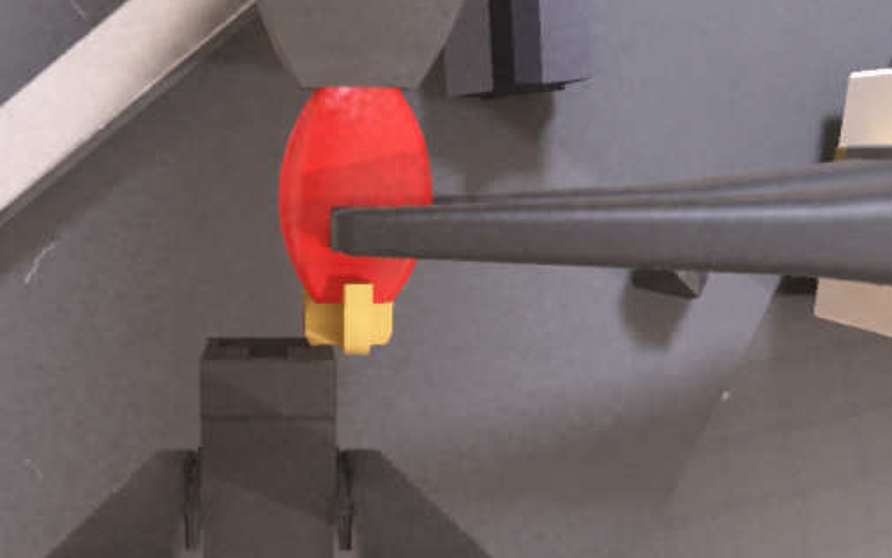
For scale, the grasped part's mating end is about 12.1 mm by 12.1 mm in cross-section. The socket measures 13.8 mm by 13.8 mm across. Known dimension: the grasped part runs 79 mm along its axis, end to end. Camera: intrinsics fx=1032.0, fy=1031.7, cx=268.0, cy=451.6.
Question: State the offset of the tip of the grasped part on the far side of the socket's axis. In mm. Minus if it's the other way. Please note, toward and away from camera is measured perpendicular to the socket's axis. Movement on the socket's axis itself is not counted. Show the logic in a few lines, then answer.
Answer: Tip at (350, 346), socket at (268, 347)
Gap along the axis ≈ 0.2 mm
Pushed straight in, it lands at (350, 347)
Its miss has a component of 1.0 px further from the camera
Scale that way ≈ 1.35 px/mm
Offset = 1.0 / 1.35 = 0.7 mm
=> 0.7
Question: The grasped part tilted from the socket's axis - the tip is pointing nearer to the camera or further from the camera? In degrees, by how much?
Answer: 0°
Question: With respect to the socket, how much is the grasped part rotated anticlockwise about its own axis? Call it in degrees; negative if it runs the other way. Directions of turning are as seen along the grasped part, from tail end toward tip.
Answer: 4
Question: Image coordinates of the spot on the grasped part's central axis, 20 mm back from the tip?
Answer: (353, 197)
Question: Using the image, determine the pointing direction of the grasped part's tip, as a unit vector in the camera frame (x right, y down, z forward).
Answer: [0.00, 0.96, 0.28]
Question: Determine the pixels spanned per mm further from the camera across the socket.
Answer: 1.4
